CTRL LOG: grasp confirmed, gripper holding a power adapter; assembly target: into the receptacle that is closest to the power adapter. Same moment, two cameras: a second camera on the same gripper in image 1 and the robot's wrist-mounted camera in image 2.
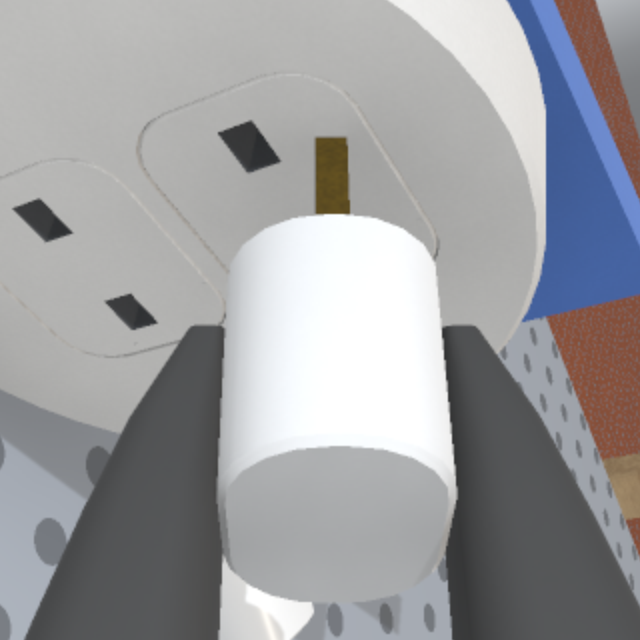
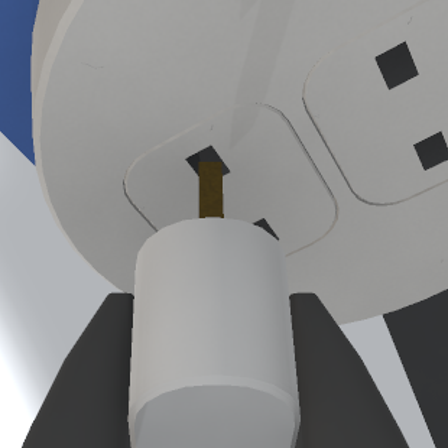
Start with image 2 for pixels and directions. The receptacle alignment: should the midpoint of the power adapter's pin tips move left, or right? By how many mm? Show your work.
Tip at [208, 217], receptacle at [235, 201]
Gap along the axis ≈ 2.5 mm
Pushed straight in, it lands at [206, 208]
Its miss has a component of 29.5 px left
Scale that way ≈ 5.27 px/mm
Offset = 29.5 / 5.27 = 5.6 mm
Answer: 5.6 mm right
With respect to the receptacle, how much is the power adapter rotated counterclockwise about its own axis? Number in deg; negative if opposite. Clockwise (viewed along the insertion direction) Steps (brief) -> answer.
Across its tip, its midline runs from [198, 217] to [219, 217]
Matched to the receptacle, that would run from [199, 221] to [217, 214]
So it's rolled about 30° clockwise
Answer: -30
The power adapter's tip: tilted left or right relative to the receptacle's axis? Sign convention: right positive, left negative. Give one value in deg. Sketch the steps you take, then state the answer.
Tip at [208, 217]
30 mm back along its center line: [211, 346]
If it were straight, that would be at [234, 343]
The difference has a component of 23.1 px left
At about 5.98 px/mm, that's 23.1 / 5.98 = 3.9 mm
Its tail end leans asin(3.9 / 30) = 7° that way, so its tip points right
Answer: +7
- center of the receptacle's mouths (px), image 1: [291, 203]
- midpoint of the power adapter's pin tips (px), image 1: [328, 215]
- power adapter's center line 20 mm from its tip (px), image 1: [331, 329]
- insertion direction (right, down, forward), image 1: [0.13, -0.81, 0.57]
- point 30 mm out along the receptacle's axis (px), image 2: [264, 325]
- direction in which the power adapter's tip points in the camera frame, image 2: [0.00, -0.81, 0.59]
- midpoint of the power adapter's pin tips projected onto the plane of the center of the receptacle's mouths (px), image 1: [330, 202]
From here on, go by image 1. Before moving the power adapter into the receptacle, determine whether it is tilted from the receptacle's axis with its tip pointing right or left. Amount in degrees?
7° left
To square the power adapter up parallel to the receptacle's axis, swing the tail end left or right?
left
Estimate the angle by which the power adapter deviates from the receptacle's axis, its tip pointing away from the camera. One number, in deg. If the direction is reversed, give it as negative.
+1
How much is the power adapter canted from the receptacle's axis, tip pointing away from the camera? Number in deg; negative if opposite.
+1
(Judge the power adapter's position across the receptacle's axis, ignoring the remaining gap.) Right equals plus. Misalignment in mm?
5.4 mm
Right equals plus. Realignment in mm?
-5.4 mm
